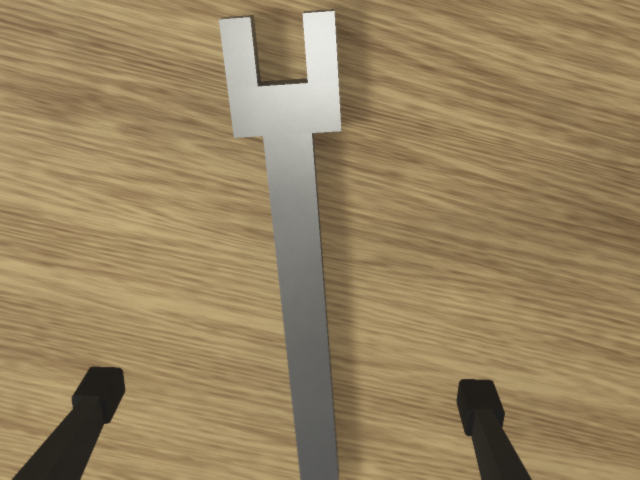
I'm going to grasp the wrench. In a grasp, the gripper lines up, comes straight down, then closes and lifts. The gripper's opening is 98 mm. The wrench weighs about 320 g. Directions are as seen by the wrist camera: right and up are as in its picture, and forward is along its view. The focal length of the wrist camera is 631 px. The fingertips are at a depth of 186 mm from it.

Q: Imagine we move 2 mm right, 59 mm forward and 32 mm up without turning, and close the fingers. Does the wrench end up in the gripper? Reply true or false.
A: true
